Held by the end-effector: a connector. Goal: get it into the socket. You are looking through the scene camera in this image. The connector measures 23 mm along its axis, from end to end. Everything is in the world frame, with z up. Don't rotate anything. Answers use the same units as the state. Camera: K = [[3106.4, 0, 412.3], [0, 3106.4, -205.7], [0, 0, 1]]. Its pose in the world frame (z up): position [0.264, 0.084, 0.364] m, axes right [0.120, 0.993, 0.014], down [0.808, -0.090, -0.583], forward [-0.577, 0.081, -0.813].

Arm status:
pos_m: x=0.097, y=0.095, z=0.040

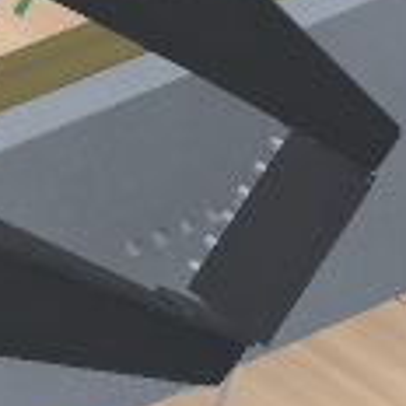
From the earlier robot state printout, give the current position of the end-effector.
x=0.097, y=0.095, z=0.040
